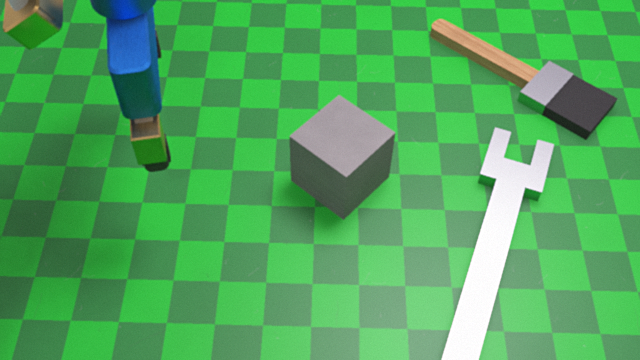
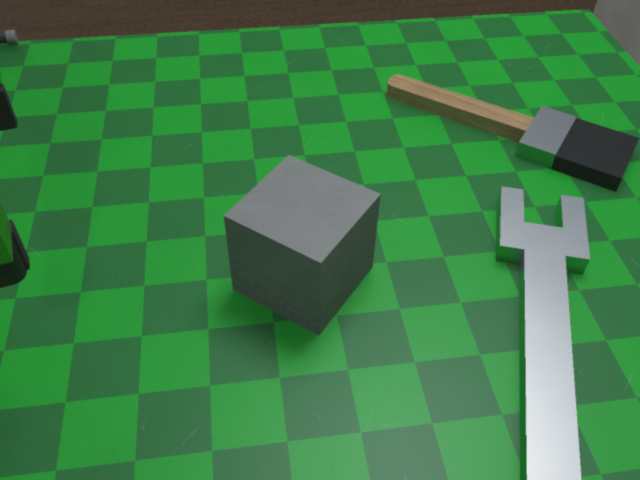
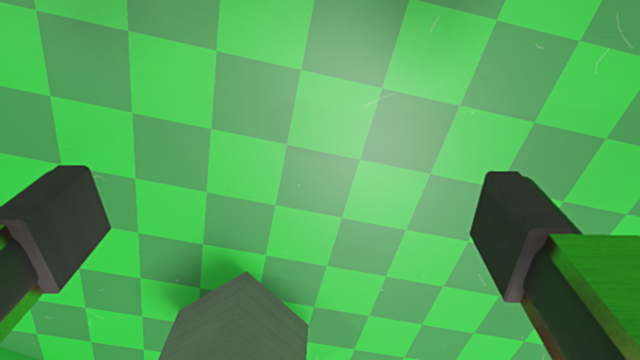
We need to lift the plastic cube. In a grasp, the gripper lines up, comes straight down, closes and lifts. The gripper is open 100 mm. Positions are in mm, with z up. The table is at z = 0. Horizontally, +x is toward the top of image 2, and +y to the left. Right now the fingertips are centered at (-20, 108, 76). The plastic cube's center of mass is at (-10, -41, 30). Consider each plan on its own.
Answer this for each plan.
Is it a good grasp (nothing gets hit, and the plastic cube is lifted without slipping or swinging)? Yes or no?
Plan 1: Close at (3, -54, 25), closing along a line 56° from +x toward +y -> Yes
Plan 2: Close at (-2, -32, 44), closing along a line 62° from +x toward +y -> Yes
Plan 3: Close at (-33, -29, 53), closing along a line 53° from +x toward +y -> Yes
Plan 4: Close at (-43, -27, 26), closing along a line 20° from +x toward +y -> No
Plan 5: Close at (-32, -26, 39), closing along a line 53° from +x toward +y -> Yes
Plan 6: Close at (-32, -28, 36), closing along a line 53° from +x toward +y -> Yes
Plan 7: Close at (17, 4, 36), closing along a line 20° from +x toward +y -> No
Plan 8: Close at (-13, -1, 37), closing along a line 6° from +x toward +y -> No
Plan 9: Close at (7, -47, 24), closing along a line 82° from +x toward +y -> Yes
